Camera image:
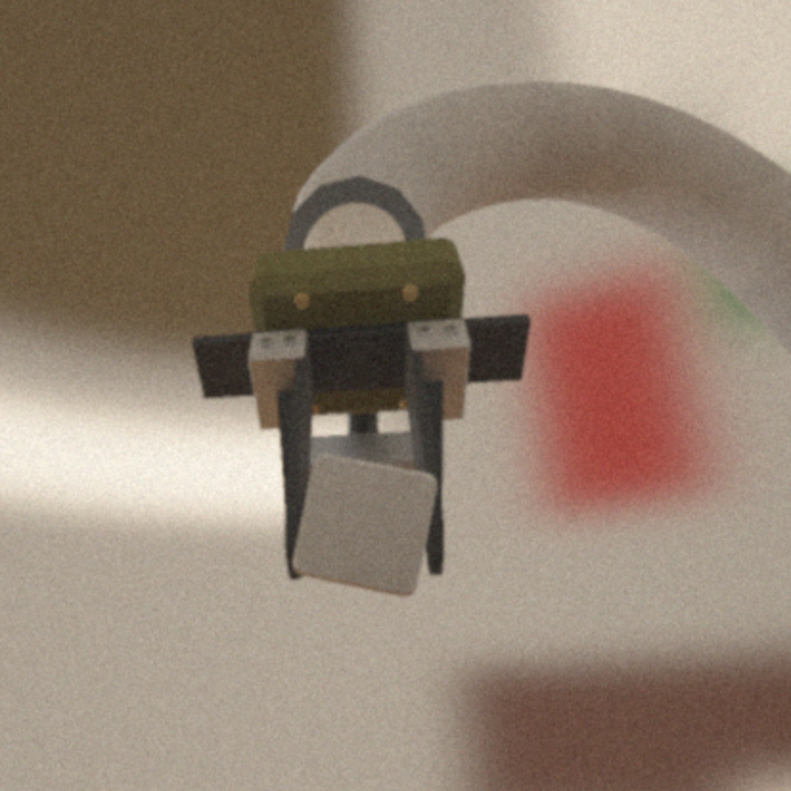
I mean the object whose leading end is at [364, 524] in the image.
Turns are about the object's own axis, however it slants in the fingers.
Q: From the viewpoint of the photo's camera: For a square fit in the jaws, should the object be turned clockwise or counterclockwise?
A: counterclockwise
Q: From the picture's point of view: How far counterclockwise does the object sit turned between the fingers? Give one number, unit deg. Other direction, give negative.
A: -13.5
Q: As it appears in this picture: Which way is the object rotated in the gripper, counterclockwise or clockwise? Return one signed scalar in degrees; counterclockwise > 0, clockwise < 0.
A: -13.5
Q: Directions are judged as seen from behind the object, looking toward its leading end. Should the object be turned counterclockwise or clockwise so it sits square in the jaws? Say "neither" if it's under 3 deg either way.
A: clockwise
